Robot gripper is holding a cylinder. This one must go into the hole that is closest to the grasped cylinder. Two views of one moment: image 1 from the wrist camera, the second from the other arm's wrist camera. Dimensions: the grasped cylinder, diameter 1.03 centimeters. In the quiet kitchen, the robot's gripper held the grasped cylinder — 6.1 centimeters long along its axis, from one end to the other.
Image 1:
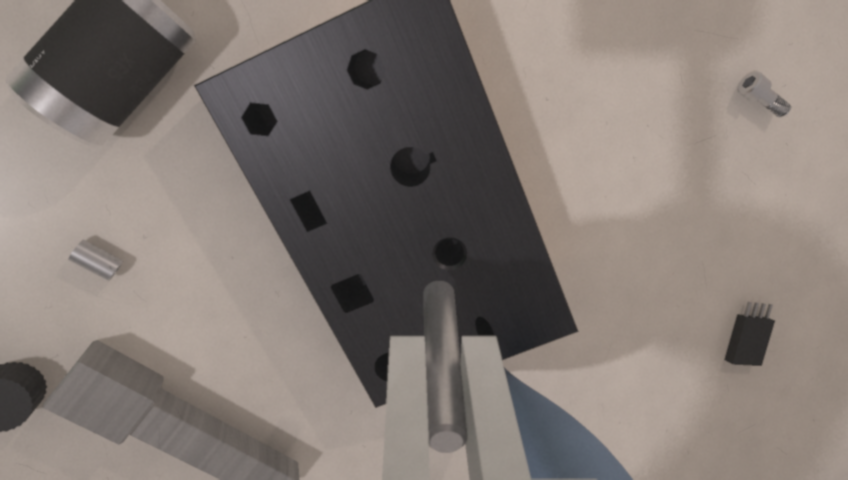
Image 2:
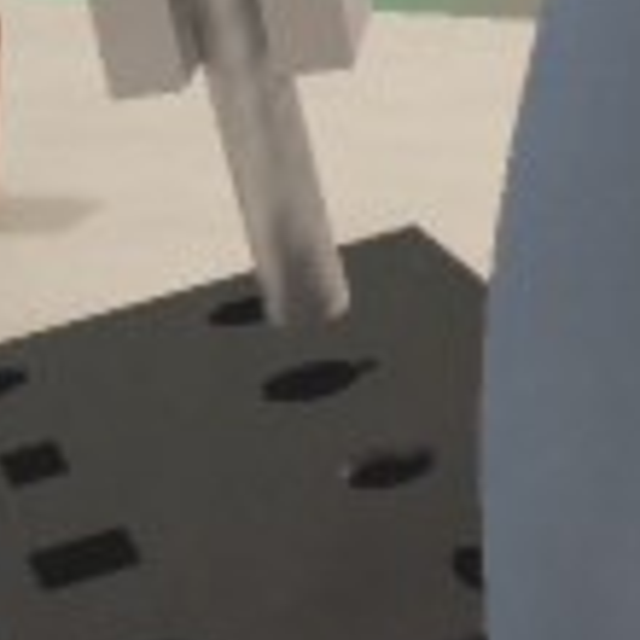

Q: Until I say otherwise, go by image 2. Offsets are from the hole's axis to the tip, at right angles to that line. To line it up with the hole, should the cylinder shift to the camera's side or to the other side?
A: the other side
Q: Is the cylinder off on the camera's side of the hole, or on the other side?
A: the camera's side
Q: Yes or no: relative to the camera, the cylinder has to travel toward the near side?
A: No
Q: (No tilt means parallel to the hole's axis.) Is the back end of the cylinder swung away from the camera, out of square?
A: No
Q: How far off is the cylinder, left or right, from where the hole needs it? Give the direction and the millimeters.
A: 5.6 mm left
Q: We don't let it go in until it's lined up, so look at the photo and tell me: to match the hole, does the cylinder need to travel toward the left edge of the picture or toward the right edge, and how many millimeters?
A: Toward the right edge, 5.6 mm
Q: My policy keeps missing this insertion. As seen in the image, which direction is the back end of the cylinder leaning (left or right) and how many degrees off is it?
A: Left, 2 degrees
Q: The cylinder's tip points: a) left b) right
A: b
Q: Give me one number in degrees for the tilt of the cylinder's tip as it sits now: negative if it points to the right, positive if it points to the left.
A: -2°
